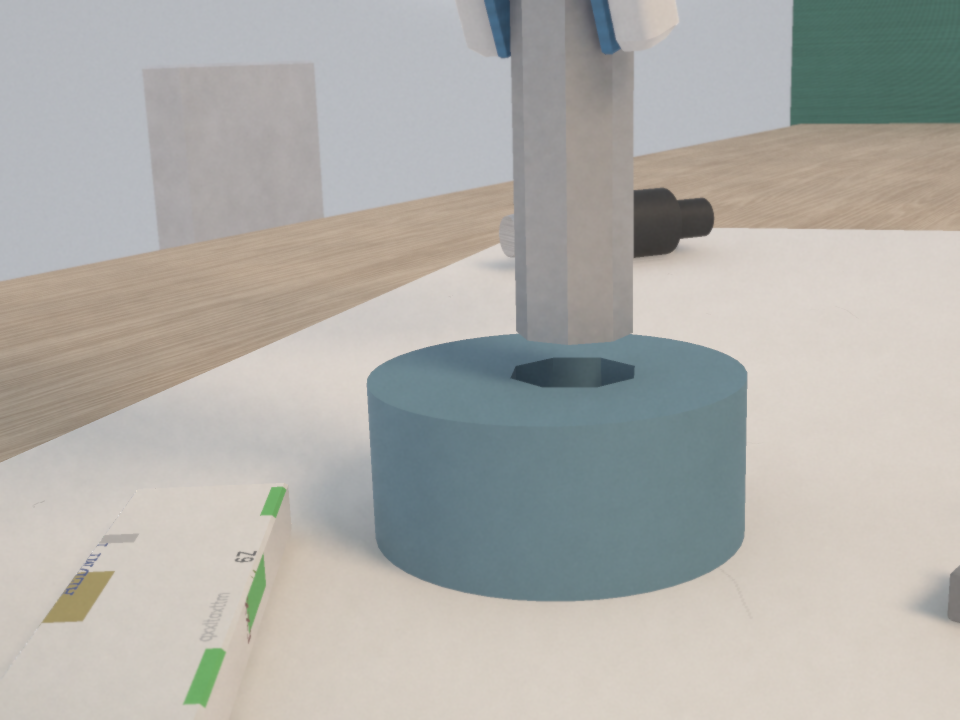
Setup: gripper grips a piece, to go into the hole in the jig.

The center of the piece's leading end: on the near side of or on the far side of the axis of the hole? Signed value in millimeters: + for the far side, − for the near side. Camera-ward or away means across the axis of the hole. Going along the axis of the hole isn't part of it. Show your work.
Tip at (574, 332), hole at (573, 371)
Gap along the axis ≈ 7.7 mm
Pushed straight in, it lands at (574, 377)
Its miss has a component of 5.1 px to the near side
Scale that way ≈ 1.47 px/mm
Offset = 5.1 / 1.47 = 3.5 mm
Final answer: -3.5

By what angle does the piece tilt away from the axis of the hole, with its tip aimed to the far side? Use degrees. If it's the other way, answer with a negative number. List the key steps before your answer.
If it were straight, the piece would be seen about 78° from end-on
It's seen about 78° from end-on
Its tail end leans 78 - 78 = 0°
Final answer: 0

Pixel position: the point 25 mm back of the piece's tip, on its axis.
(572, 180)

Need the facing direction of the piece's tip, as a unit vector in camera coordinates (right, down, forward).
[0.03, 0.97, 0.24]

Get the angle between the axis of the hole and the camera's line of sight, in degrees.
76

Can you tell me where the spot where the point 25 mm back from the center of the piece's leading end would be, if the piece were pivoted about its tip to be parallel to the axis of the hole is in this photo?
(571, 180)
